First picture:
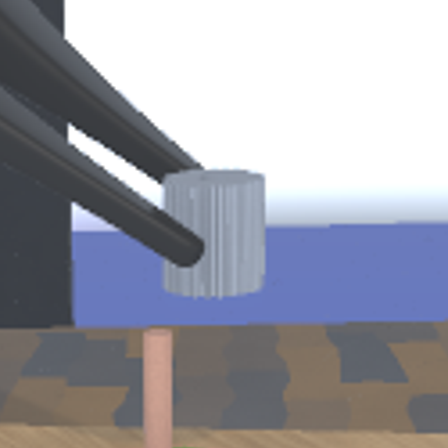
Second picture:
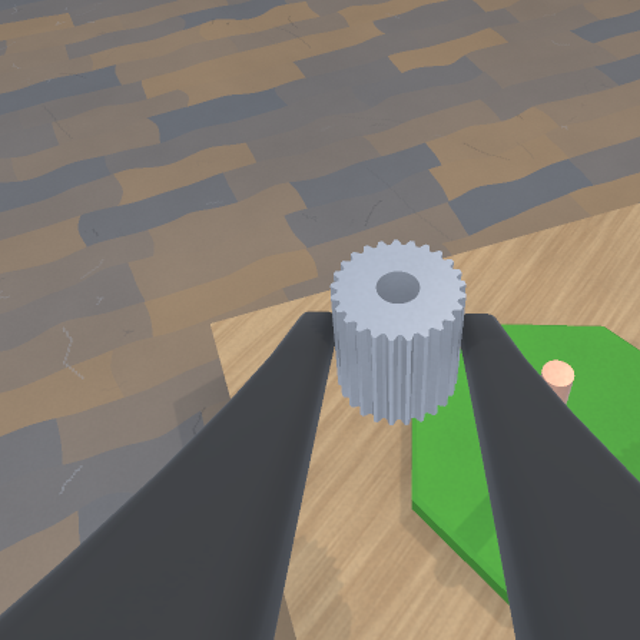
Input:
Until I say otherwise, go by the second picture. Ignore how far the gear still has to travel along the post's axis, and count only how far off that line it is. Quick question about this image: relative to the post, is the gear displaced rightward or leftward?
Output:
It's displaced leftward.
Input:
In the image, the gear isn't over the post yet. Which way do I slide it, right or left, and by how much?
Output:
Right, 26 mm
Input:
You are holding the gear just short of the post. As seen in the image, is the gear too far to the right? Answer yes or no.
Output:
No
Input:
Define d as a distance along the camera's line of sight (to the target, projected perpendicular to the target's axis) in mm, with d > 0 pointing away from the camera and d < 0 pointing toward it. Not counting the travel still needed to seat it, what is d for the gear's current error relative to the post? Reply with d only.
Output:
-7
